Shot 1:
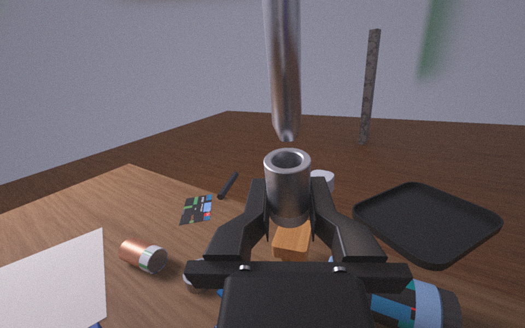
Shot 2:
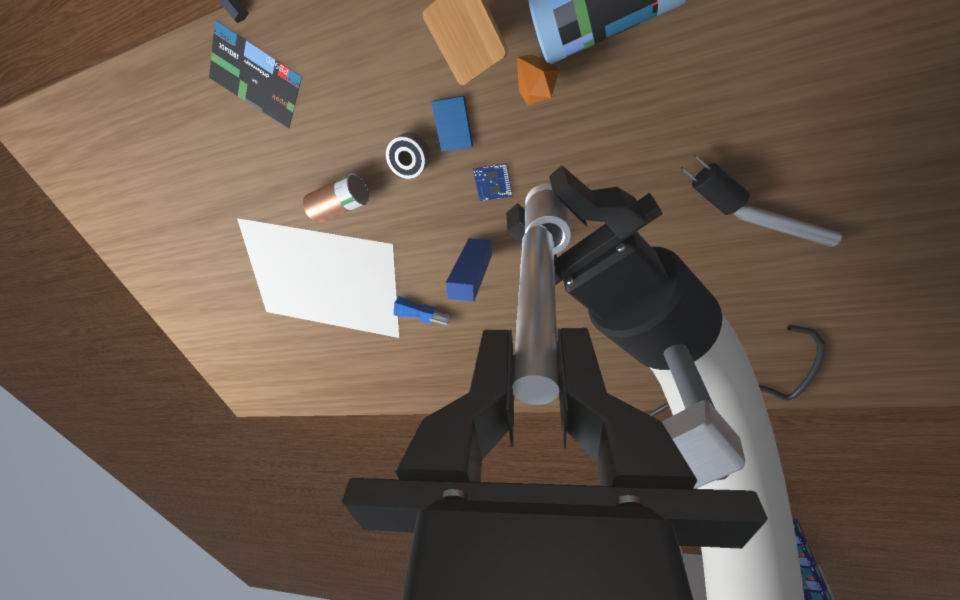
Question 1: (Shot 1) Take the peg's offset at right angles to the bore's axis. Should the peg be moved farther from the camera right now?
No
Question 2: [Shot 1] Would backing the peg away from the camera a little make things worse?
Yes
